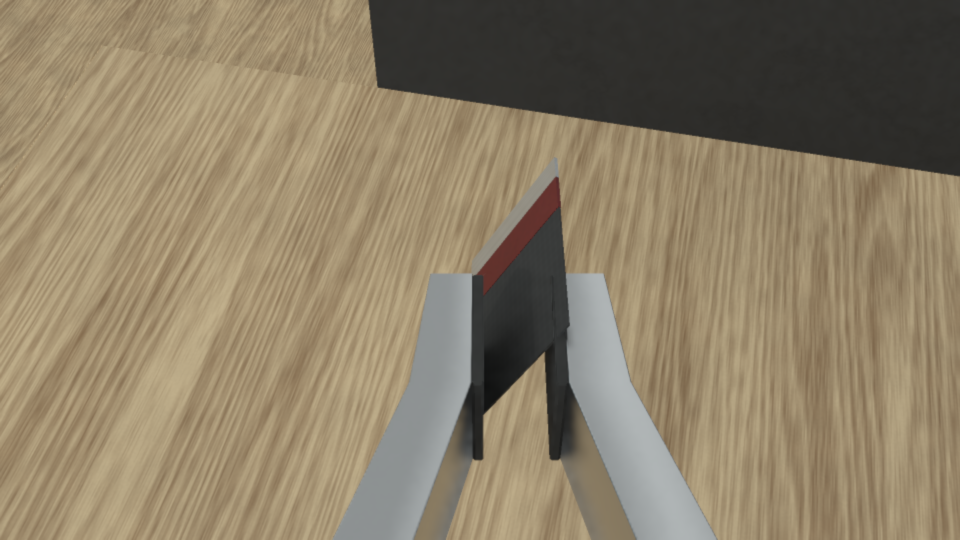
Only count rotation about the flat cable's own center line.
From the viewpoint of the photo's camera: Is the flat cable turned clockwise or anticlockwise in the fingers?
Clockwise

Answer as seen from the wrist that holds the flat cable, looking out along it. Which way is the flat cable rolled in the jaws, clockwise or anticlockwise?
Clockwise

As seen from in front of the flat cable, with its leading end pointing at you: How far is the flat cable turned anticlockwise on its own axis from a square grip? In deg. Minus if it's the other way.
28

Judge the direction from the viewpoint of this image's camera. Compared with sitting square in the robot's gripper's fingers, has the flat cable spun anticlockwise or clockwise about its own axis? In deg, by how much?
Clockwise, 28°
